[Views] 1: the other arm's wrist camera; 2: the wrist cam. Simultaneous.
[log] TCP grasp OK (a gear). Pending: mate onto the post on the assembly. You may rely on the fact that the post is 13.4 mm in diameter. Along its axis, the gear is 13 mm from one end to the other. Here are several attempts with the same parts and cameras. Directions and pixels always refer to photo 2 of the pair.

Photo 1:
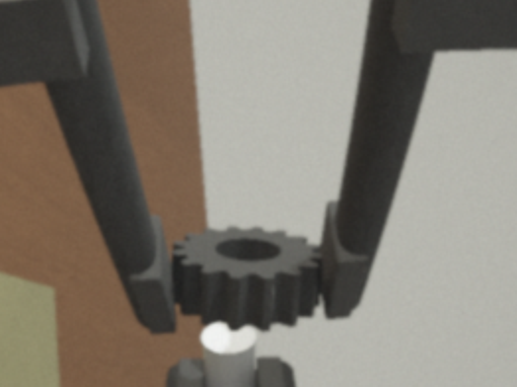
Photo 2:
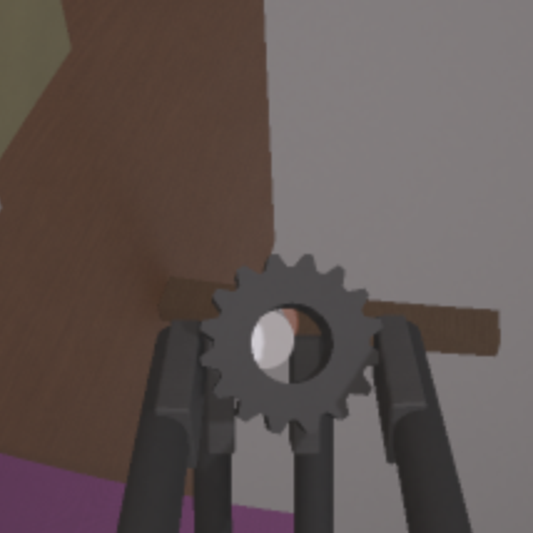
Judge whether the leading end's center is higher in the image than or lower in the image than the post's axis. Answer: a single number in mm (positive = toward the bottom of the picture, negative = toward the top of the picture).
+0.2

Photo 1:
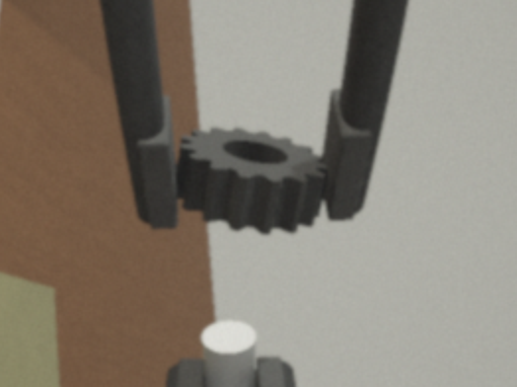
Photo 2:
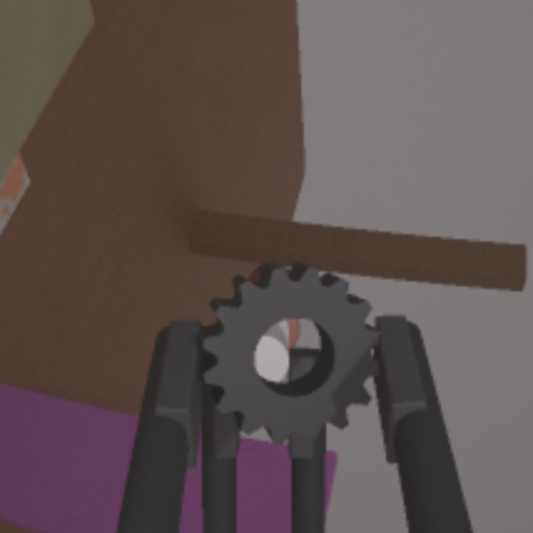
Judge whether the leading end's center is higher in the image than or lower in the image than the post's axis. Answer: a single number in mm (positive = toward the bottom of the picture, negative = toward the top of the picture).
-10.7

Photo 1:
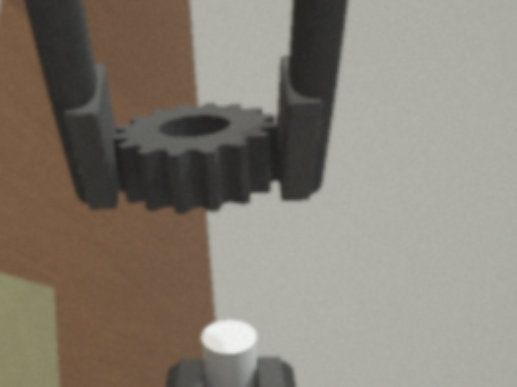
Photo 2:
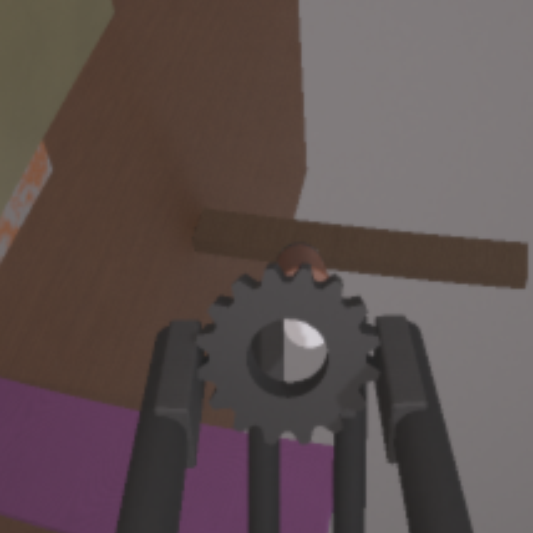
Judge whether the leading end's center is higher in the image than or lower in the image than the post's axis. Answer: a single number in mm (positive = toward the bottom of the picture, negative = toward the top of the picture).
-2.4

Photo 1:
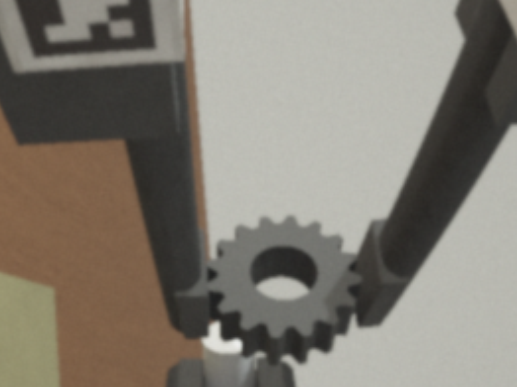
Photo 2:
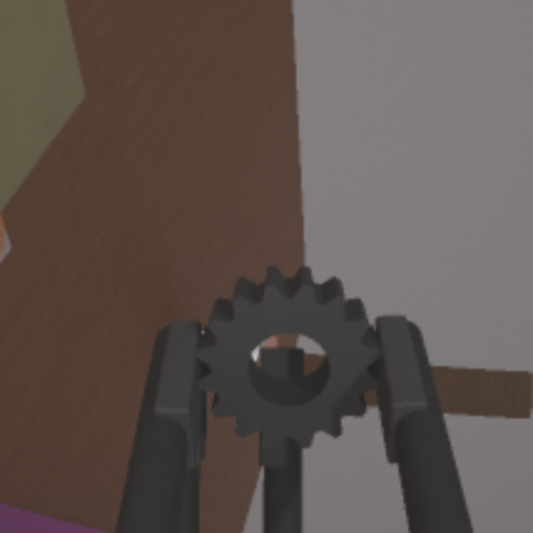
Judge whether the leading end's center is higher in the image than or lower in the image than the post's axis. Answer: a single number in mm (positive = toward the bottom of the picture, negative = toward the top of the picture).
-0.5

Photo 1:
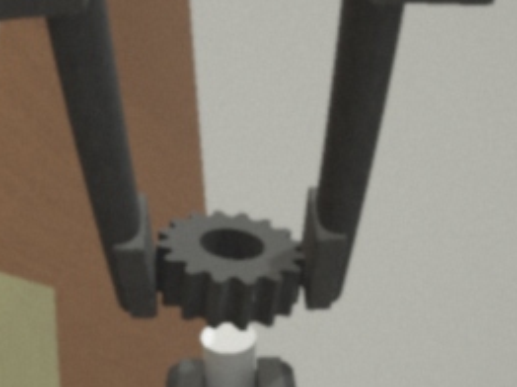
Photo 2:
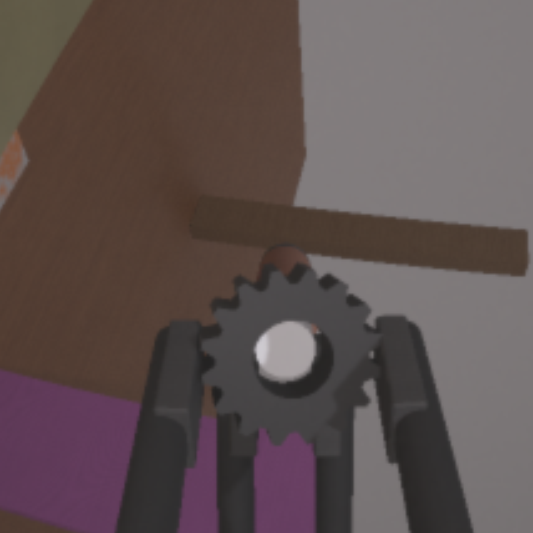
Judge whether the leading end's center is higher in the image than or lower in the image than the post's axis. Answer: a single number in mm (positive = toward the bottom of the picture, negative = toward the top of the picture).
-3.6
